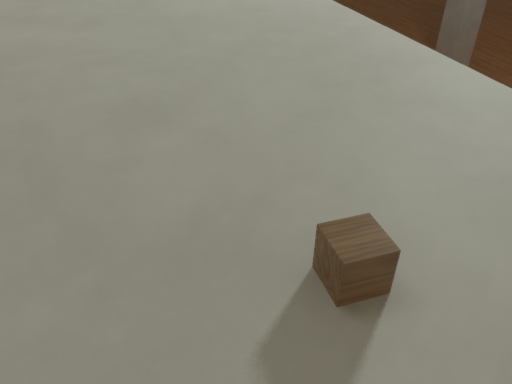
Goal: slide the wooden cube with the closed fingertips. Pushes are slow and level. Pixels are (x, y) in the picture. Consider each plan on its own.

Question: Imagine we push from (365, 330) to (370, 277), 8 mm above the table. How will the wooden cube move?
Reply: It slides, and turns counterclockwise by about 15° (seen from above).

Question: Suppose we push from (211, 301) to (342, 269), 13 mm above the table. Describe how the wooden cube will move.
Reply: It slides, and turns counterclockwise by about 15° (seen from above).

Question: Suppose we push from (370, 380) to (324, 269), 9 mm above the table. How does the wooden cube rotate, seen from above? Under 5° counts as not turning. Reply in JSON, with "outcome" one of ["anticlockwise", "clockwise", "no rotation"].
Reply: {"outcome": "clockwise"}
